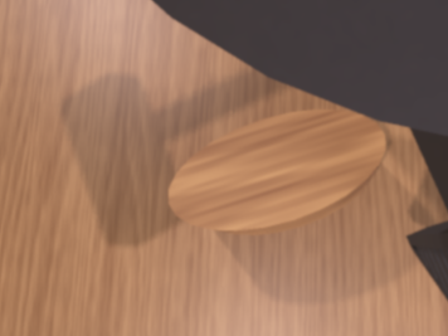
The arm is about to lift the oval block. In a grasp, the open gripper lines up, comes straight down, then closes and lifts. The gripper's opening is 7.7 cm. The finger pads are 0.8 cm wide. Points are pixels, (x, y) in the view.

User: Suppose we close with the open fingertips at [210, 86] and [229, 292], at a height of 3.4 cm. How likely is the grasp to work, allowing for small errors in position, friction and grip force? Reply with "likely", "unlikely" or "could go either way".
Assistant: likely
